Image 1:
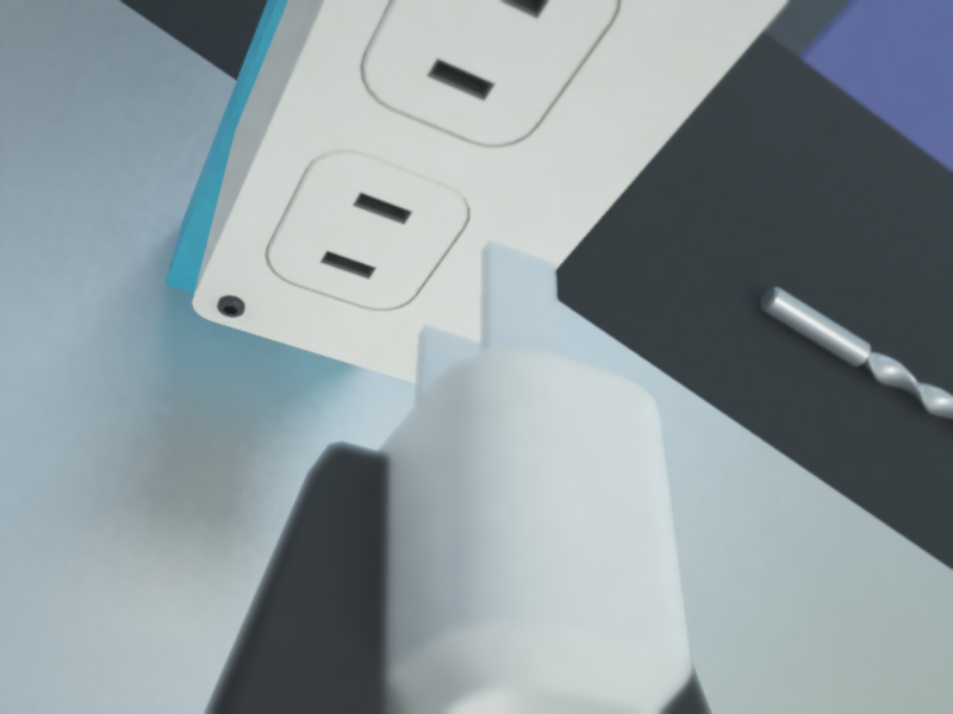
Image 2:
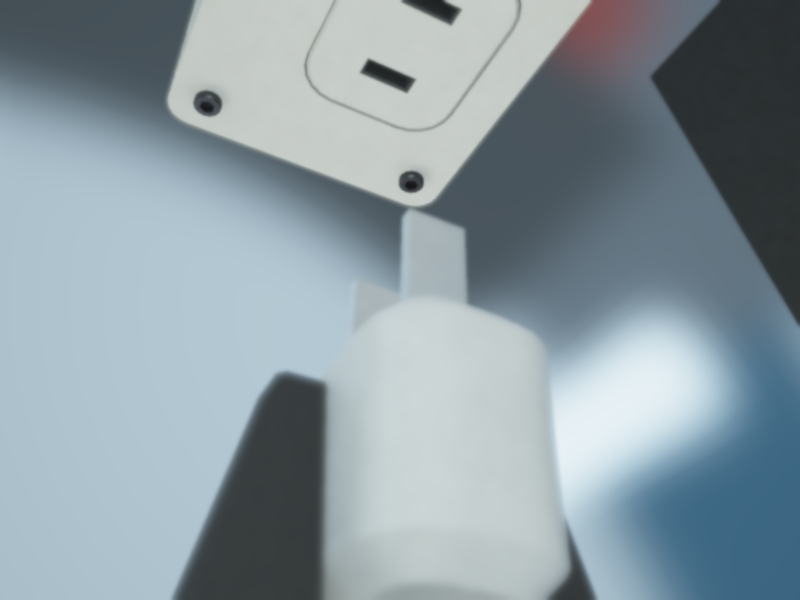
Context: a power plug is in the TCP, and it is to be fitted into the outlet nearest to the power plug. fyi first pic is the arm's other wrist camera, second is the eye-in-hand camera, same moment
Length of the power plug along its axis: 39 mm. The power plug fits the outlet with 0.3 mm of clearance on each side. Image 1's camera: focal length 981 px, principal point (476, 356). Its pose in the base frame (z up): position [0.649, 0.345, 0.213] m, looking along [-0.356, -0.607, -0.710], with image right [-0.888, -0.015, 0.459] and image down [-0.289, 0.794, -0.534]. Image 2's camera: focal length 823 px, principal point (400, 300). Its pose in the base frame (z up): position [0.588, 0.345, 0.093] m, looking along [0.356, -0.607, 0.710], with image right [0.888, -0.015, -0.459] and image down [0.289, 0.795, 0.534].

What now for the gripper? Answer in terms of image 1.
It's lined up and straight, so slide it straight in.

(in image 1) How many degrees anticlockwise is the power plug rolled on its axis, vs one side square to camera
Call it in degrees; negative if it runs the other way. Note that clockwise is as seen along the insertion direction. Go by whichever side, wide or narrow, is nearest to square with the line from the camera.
-27.5

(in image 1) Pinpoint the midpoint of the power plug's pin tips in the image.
(483, 297)

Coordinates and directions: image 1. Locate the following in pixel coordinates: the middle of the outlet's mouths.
(486, 38)

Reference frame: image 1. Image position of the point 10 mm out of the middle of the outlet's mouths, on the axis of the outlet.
(485, 94)

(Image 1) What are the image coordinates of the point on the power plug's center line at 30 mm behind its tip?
(482, 617)

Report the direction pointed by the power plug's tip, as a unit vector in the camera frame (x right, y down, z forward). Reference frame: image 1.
[0.01, -0.80, 0.60]

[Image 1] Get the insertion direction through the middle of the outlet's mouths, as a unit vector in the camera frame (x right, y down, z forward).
[0.01, -0.79, 0.61]

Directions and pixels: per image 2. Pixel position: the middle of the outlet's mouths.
(409, 42)

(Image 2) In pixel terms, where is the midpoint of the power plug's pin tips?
(404, 256)

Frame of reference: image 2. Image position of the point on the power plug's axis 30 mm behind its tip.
(398, 522)

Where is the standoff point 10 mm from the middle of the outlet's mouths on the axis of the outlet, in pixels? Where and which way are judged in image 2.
(408, 89)

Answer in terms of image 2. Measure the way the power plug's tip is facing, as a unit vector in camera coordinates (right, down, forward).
[0.02, -0.79, 0.61]

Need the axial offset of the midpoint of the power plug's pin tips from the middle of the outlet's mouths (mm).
38.5 mm

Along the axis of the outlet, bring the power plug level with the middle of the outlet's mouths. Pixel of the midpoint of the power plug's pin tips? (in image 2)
(408, 40)

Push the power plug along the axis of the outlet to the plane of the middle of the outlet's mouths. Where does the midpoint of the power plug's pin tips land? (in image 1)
(487, 40)
